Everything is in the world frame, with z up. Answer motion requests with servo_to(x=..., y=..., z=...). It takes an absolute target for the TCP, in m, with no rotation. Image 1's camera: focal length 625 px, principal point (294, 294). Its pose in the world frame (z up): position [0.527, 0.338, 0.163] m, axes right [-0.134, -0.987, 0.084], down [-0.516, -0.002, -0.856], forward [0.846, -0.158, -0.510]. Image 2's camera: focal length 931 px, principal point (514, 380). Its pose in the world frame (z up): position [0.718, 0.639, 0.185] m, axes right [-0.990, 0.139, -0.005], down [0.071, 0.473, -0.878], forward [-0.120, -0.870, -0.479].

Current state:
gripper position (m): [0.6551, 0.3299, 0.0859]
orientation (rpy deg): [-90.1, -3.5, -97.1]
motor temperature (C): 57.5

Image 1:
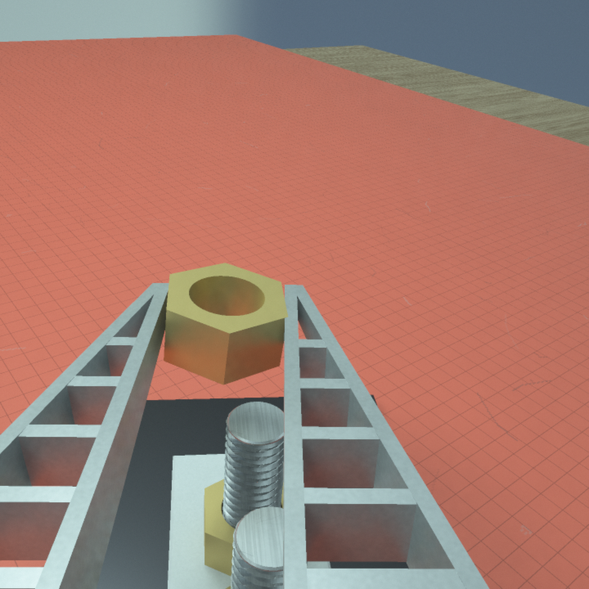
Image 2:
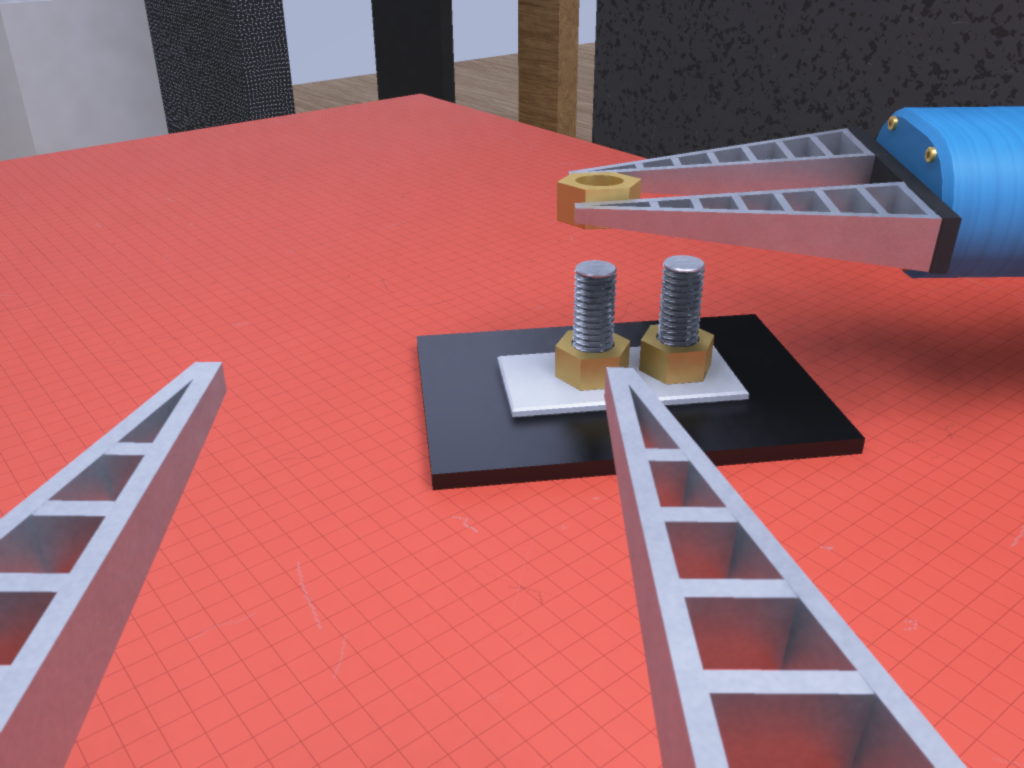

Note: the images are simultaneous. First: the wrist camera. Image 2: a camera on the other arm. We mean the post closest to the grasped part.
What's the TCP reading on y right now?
0.3299

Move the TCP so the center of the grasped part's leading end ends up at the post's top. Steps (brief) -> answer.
Now at [0.6551, 0.3299, 0.0859]
Move by [-0.0020, -0.0095, -0.0219]
x: 0.6551 - 0.0020 = 0.6531
y: 0.3299 - 0.0095 = 0.3204
z: 0.0859 - 0.0219 = 0.0640
=> servo_to(x=0.6531, y=0.3204, z=0.0640)
